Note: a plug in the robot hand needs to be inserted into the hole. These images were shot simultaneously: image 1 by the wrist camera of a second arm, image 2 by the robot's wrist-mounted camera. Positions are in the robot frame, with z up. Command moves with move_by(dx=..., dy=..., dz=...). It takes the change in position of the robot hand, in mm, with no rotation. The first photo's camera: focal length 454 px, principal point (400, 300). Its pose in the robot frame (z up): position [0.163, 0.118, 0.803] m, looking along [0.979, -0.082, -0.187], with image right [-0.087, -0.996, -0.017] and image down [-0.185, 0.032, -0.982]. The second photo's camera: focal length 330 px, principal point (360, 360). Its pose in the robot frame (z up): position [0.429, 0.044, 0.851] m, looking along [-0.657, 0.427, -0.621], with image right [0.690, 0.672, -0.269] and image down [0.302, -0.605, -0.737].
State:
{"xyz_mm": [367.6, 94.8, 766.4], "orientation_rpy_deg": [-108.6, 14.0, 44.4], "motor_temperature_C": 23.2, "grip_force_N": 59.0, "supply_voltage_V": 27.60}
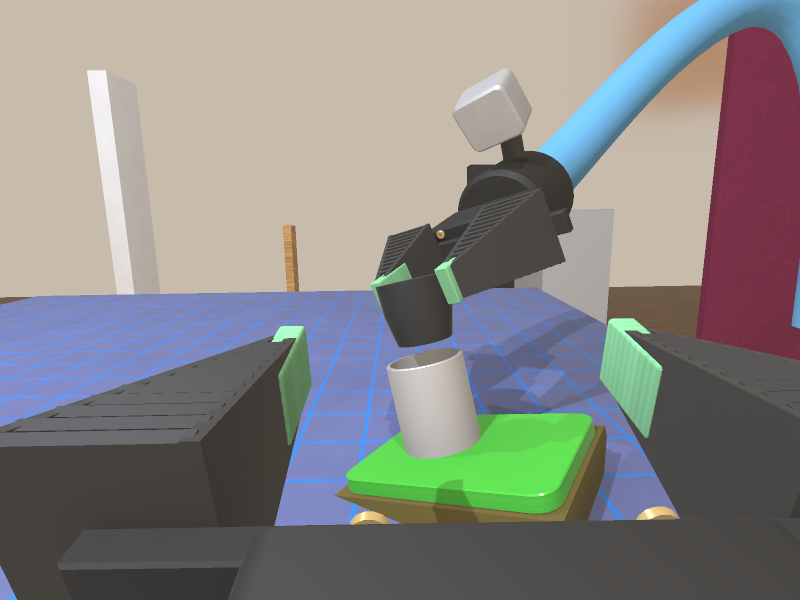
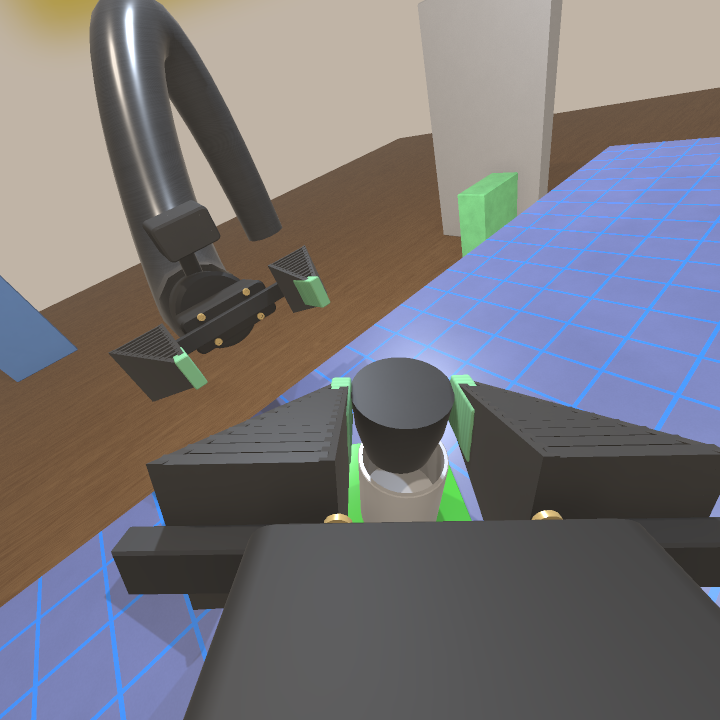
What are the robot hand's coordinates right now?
[367.6, 94.8, 766.4]
